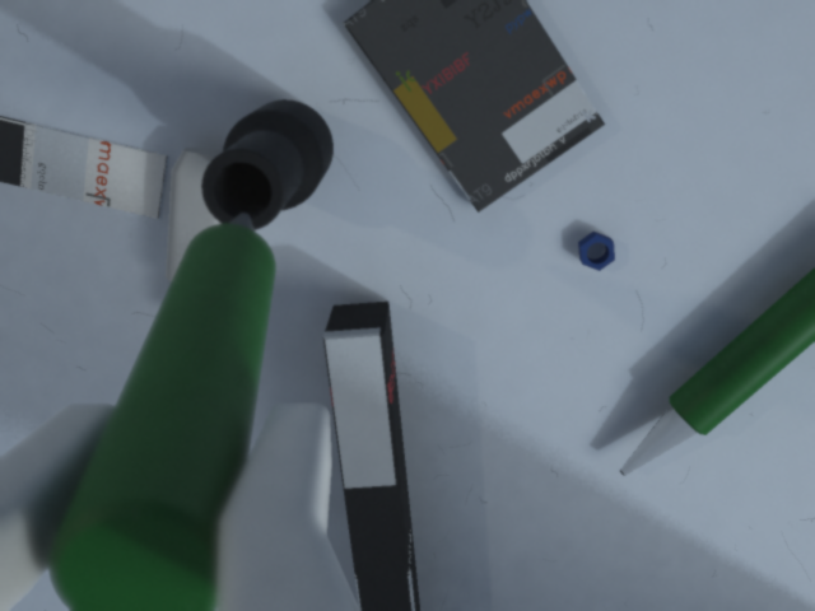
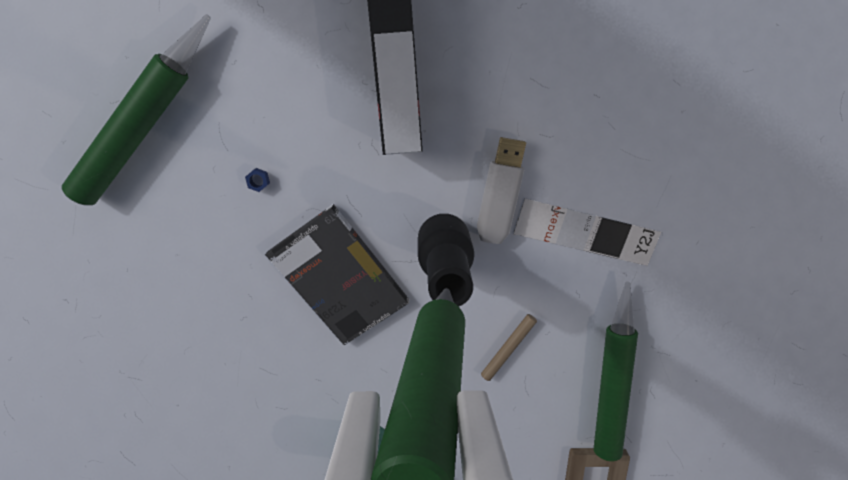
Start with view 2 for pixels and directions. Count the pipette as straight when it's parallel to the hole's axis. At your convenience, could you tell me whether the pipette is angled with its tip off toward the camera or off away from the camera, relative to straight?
Away
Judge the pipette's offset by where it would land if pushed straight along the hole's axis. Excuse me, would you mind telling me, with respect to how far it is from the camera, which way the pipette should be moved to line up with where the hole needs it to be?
Farther from the camera
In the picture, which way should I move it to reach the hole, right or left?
right
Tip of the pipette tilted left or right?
Right
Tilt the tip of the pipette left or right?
Left
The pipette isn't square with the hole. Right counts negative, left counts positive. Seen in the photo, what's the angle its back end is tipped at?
6°
